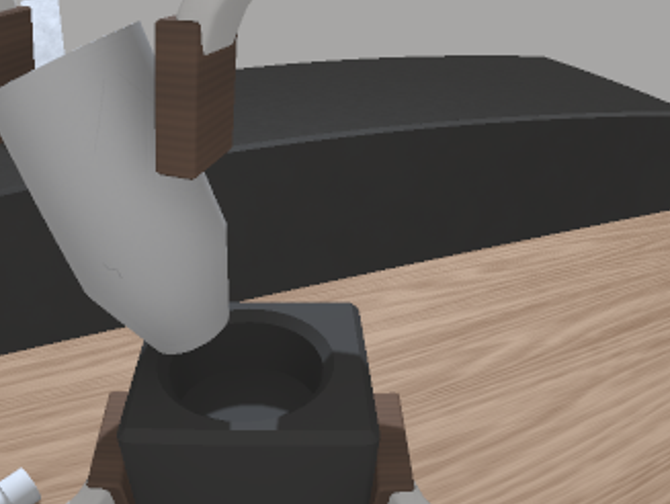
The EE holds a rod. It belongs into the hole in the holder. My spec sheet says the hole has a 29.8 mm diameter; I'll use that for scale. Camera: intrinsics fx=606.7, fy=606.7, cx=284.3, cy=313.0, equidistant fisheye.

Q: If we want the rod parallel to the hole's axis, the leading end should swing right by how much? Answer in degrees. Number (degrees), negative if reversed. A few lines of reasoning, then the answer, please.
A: Leading end at (191,327)
50 mm back along its center line: (74,89)
If it were straight, that would be at (168,68)
The difference has a component of 98.1 px left
At about 6.13 px/mm, that's 98.1 / 6.13 = 16.0 mm
Its rear end leans asin(16.0 / 50) = 19° that way, so its leading end points right
Final answer: -19
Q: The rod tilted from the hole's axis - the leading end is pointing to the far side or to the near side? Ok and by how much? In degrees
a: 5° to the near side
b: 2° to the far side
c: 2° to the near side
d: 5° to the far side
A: a
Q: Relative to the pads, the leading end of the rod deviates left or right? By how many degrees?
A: right, 23°
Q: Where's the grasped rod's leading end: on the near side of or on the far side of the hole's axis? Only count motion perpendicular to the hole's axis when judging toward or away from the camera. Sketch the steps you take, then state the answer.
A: Leading end at (191,327), hole at (245,359)
Gap along the axis ≈ 3.6 mm
Pushed straight in, it lands at (192,342)
Its miss has a component of 21.1 px to the far side
Scale that way ≈ 3.18 px/mm
Offset = 21.1 / 3.18 = 6.6 mm
Final answer: far side
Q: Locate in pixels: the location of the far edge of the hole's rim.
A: (239,314)
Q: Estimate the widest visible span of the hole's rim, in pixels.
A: 156 px
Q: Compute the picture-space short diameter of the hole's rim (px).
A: 99 px
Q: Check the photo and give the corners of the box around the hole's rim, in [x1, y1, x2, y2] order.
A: [167, 314, 323, 413]
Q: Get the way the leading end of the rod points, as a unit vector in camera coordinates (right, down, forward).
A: [0.33, 0.79, 0.51]
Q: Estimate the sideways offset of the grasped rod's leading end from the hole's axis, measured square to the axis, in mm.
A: 11.9 mm
